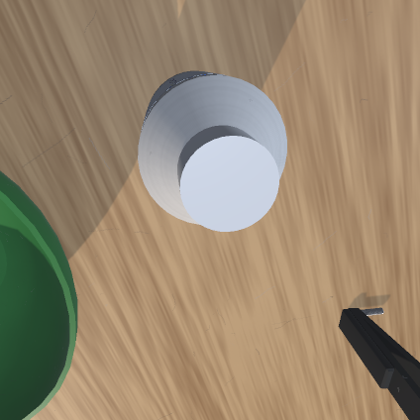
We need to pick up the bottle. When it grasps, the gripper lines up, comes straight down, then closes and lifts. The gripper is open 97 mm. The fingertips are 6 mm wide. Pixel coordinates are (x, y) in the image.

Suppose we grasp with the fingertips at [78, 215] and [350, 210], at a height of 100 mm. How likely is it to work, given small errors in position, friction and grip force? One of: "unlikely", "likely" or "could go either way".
unlikely
